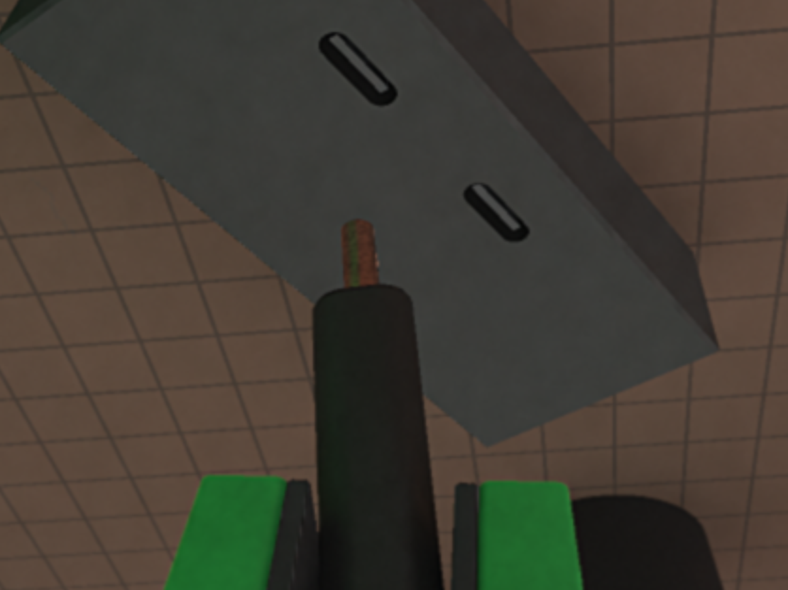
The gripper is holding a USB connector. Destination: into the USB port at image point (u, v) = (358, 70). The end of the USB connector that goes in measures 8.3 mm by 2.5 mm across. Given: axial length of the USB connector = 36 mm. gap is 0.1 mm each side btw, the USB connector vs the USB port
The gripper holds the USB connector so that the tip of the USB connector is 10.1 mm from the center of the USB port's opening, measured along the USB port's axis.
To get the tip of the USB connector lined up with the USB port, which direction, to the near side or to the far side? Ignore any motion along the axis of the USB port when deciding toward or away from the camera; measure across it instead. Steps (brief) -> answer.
Tip at [359, 248], USB port at [358, 70]
Gap along the axis ≈ 10.1 mm
Pushed straight in, it lands at [367, 162]
Its miss has a component of 91.0 px to the far side
Scale that way ≈ 9.28 px/mm
Offset = 91.0 / 9.28 = 9.8 mm
Answer: Near side

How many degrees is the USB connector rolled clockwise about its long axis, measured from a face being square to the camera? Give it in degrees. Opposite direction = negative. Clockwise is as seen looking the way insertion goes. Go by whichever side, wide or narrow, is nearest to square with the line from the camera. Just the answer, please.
-2

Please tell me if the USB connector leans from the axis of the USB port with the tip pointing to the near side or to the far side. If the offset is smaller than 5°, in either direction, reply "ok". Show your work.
If it were straight, the USB connector would be seen about 47° from end-on
It's seen about 55° from end-on
Its back end leans 55 - 47 = 8° to the far side, so its tip points to the near side
Answer: Near side

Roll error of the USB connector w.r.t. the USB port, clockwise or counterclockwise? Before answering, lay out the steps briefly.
Across its tip, its midline runs from [343, 250] to [375, 247]
Matched to the USB port, that would run from [347, 255] to [372, 242]
So it's rolled about 34° clockwise
Answer: Clockwise

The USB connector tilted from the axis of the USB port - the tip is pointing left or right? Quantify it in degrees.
8° left

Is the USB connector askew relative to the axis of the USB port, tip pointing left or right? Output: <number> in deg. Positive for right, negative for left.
-8
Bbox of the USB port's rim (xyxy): [318, 32, 397, 105]
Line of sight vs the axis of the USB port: 37°
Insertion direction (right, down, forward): [0.00, -0.60, 0.80]
